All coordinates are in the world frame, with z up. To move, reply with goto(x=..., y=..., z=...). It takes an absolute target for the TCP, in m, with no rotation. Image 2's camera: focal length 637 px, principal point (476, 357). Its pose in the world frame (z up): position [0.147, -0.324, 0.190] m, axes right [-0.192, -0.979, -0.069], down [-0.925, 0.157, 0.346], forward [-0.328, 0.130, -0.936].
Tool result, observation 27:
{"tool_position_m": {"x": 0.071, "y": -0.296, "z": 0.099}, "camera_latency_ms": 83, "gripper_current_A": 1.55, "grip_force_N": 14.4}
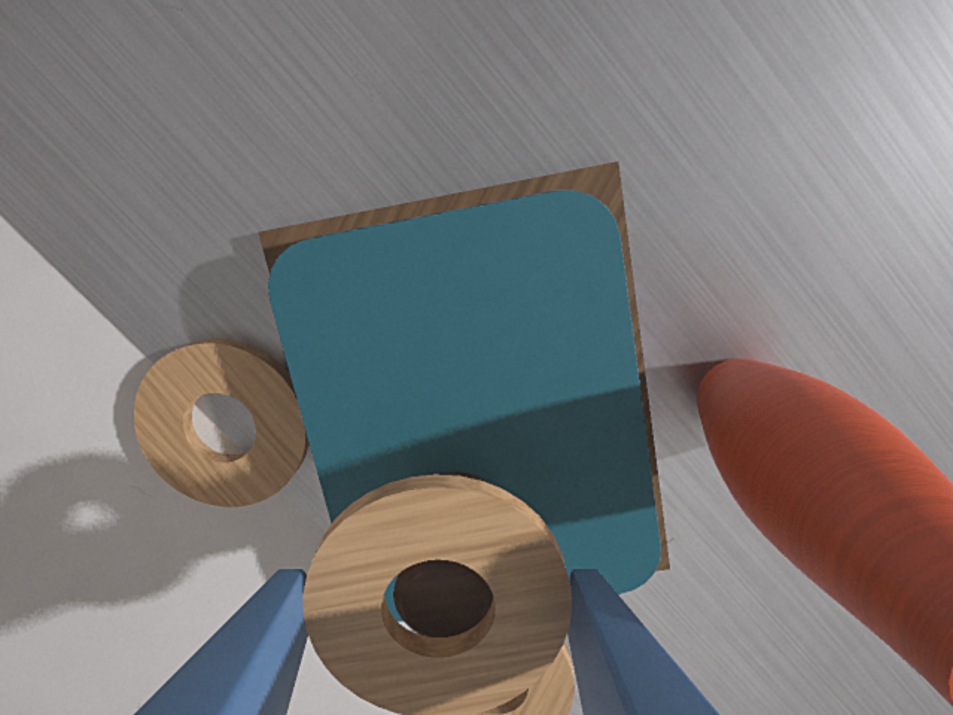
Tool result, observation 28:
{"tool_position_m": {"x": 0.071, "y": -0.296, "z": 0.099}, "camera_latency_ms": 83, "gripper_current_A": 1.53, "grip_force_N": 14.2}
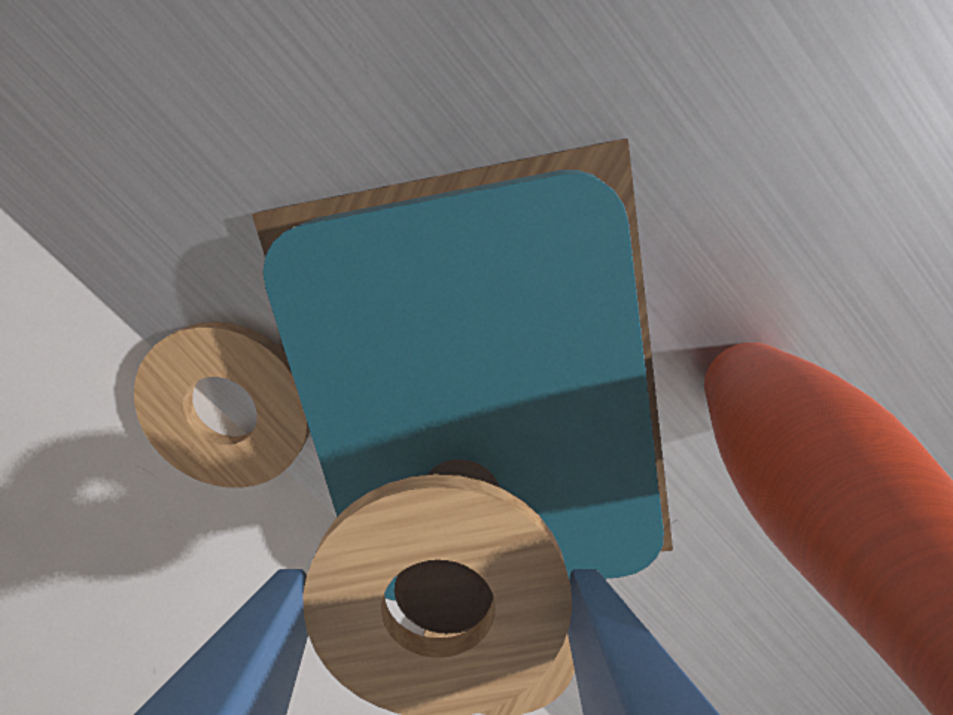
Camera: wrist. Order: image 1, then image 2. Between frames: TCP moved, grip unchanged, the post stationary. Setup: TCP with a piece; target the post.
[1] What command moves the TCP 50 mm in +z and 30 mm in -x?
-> goto(x=0.041, y=-0.296, z=0.149)
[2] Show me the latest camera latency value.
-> 83 ms
